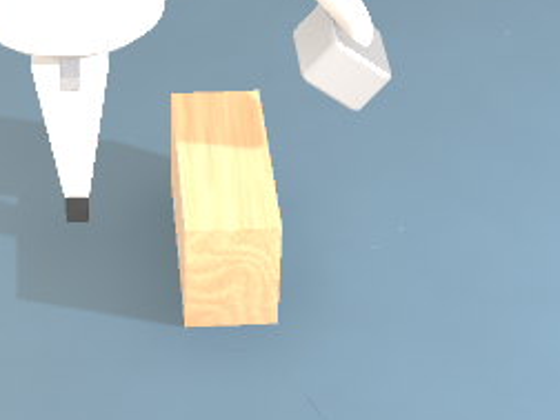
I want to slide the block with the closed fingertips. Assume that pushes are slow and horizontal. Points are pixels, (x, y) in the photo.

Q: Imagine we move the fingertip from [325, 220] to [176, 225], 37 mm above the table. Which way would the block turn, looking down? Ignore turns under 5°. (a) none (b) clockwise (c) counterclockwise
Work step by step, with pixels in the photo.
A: In the photo, it goes mostly left.
The center of mass is at [222, 205]. Projected to the push's height, it's at [223, 188].
The push's line passes below the center of mass.
Pushing left, below the center of mass, turns it clockwise.
Answer: b
